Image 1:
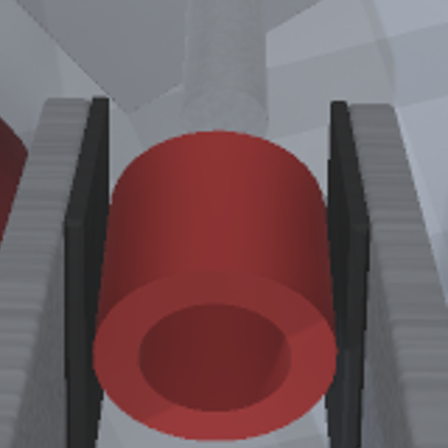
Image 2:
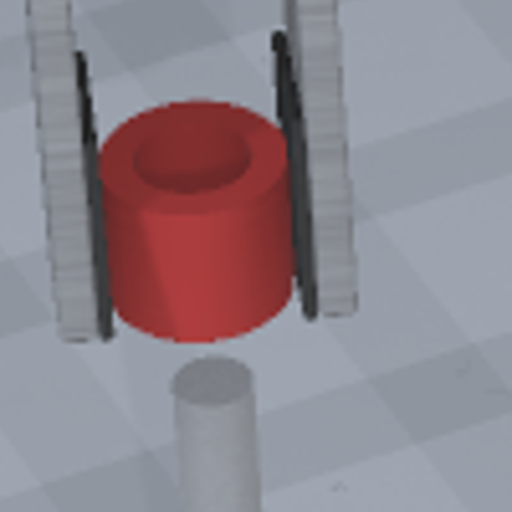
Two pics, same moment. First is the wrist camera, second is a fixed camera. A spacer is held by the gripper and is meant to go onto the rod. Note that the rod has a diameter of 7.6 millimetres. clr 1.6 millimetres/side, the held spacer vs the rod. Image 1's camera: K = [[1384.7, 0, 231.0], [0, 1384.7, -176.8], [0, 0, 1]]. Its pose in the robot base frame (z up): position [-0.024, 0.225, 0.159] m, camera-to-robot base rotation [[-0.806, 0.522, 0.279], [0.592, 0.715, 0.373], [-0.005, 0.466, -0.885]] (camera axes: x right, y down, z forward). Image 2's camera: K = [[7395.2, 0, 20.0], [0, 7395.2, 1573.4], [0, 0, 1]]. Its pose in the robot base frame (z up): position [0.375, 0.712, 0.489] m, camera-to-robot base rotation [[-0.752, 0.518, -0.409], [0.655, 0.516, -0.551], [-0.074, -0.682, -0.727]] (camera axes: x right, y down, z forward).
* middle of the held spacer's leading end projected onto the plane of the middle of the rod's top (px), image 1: (219, 123)
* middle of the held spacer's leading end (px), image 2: (201, 287)
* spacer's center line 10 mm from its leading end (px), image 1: (215, 309)
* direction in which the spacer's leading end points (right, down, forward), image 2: [0.07, 0.68, 0.73]
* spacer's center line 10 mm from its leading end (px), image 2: (195, 198)
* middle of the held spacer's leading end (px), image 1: (217, 212)
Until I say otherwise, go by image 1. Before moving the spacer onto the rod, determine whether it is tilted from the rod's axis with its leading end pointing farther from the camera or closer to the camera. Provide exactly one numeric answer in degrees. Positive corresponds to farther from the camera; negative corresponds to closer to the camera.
0
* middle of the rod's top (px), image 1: (224, 124)
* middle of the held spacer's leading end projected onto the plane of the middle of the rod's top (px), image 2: (207, 381)
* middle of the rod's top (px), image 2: (212, 381)
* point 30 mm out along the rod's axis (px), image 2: (194, 114)
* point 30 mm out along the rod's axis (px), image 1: (220, 416)
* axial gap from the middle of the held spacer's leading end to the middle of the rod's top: 0.0108 m
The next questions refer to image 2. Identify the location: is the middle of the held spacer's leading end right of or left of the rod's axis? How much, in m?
left, 0.0005 m
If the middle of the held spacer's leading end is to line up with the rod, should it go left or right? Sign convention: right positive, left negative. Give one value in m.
0.0005
